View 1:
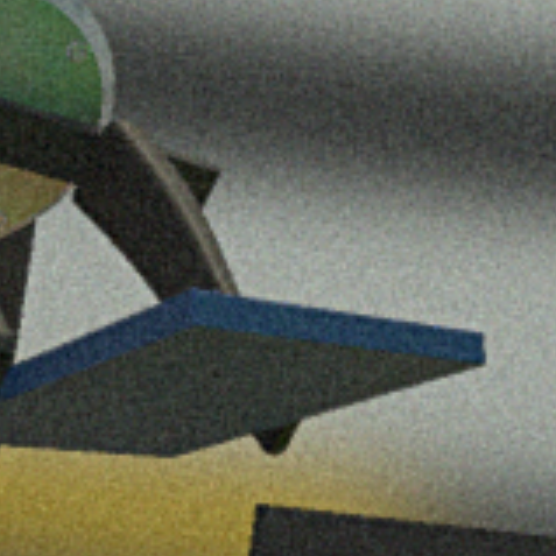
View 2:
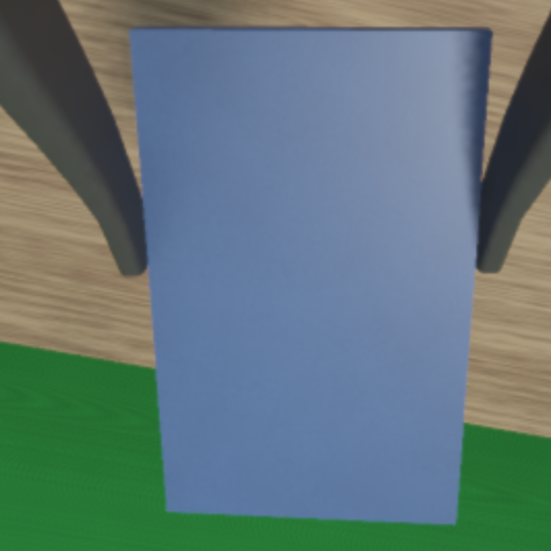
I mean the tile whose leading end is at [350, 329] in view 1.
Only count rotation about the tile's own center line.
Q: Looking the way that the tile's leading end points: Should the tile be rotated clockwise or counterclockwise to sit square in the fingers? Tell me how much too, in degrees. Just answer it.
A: counterclockwise, 5 degrees
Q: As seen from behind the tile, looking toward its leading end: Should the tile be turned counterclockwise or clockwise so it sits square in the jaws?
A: counterclockwise
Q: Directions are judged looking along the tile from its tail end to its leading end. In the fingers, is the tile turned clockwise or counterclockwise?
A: clockwise
